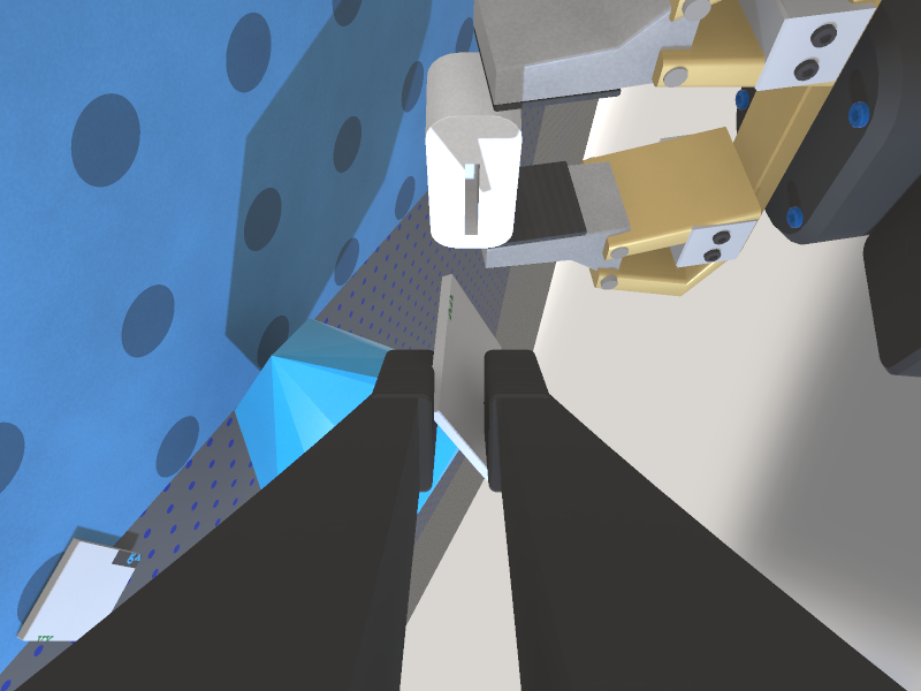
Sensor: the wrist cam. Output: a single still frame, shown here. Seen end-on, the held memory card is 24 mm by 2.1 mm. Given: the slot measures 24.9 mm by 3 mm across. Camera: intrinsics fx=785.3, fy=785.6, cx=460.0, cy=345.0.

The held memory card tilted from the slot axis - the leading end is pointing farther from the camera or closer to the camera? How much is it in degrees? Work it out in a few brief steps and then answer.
If it were straight, the held memory card would be seen about 60° from end-on
It's seen about 48° from end-on
Its rear end leans 60 - 48 = 12° closer to the camera, so its leading end points farther from the camera
So: farther, 12°
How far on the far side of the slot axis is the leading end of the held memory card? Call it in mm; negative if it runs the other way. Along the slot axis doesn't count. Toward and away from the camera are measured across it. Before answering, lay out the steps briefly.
Leading end at [473, 313], slot at [471, 201]
Gap along the axis ≈ 29.0 mm
Pushed straight in, it lands at [472, 198]
Its miss has a component of 3.4 px closer to the camera
Scale that way ≈ 2.83 px/mm
Offset = 3.4 / 2.83 = 1.2 mm
So: -1.2
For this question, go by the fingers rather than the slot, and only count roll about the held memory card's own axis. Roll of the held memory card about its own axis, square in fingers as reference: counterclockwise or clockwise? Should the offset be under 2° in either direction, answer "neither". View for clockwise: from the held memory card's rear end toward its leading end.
counterclockwise
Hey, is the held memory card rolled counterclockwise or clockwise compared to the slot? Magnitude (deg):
counterclockwise, 26°
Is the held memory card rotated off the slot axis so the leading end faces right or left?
right
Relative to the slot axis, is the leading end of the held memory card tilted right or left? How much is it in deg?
right, 3°
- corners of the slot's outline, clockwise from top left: [465, 164], [479, 164], [477, 234], [464, 234]
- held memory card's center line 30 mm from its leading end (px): [464, 438]
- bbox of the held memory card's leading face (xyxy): [442, 273, 501, 349]
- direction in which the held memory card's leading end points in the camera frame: [0.06, -0.77, 0.63]
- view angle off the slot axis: 52°
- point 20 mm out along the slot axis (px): [472, 278]
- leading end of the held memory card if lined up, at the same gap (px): [472, 316]
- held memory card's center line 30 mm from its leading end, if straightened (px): [474, 454]
